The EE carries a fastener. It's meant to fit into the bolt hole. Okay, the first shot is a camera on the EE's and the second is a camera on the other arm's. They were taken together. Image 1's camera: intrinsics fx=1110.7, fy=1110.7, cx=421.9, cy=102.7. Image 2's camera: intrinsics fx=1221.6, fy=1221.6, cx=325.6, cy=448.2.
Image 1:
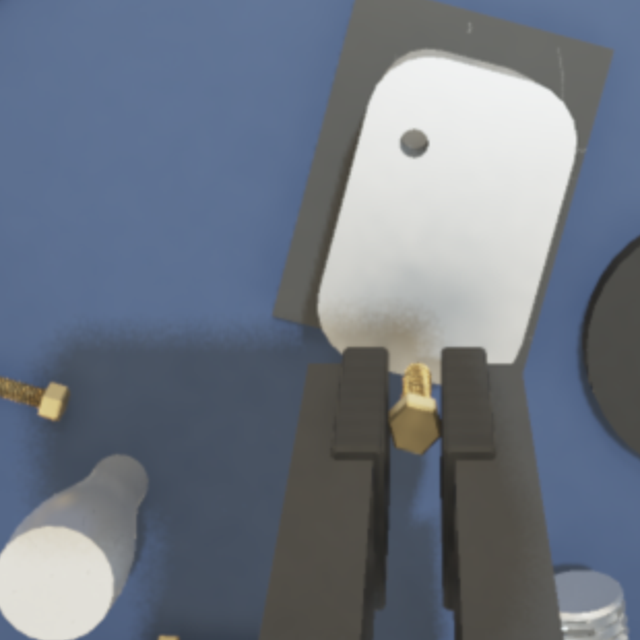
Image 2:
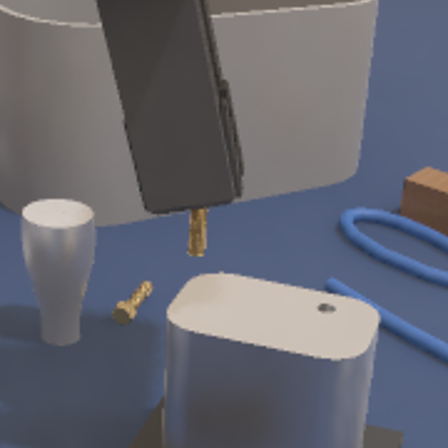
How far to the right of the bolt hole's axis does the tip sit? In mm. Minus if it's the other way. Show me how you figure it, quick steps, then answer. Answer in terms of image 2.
Tip at (196, 253), bolt hole at (326, 308)
Gap along the axis ≈ 12.2 mm
Pushed straight in, it lands at (194, 299)
Its miss has a component of 132.4 px to the left
Scale that way ≈ 4.08 px/mm
Offset = 132.4 / 4.08 = 32.5 mm
Answer: -32.5
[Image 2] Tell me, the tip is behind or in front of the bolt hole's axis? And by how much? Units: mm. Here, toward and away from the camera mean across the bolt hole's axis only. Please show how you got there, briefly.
Tip at (196, 253), bolt hole at (326, 308)
Gap along the axis ≈ 12.2 mm
Pushed straight in, it lands at (194, 299)
Its miss has a component of 2.7 px toward the viewer
Scale that way ≈ 1.9 px/mm
Offset = 2.7 / 1.9 = 1.4 mm
Answer: In front, 1.4 mm
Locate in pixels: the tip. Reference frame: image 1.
(417, 375)
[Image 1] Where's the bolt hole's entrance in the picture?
(414, 143)
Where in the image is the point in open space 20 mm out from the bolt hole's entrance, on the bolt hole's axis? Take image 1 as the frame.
(413, 160)
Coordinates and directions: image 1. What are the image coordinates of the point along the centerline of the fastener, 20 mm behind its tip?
(414, 424)
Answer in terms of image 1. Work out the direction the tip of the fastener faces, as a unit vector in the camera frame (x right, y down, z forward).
[0.01, -0.06, 1.00]
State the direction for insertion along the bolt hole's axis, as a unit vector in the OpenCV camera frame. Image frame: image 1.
[0.00, -0.08, 1.00]
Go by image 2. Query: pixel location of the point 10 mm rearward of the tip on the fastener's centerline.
(198, 214)
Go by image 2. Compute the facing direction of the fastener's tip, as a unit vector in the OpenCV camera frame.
[-0.12, 0.83, 0.55]
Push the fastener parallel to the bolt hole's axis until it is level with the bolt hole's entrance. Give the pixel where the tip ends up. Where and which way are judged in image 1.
(417, 350)
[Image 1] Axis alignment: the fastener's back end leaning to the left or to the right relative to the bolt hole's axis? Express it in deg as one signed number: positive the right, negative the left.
-1
